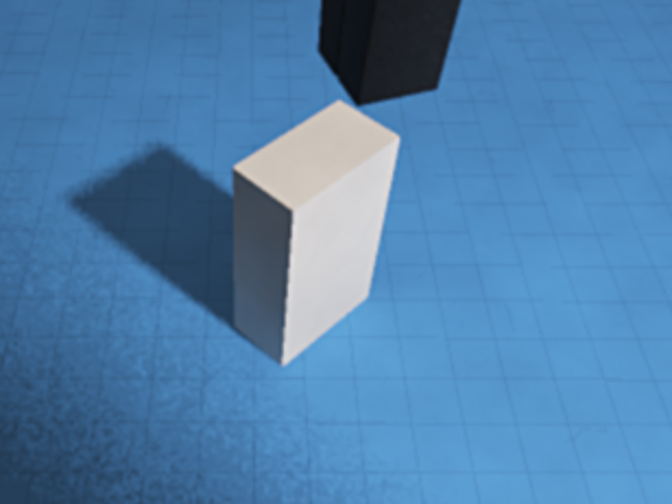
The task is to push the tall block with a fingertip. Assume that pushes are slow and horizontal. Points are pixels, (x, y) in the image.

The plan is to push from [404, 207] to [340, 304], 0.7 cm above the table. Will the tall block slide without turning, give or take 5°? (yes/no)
no
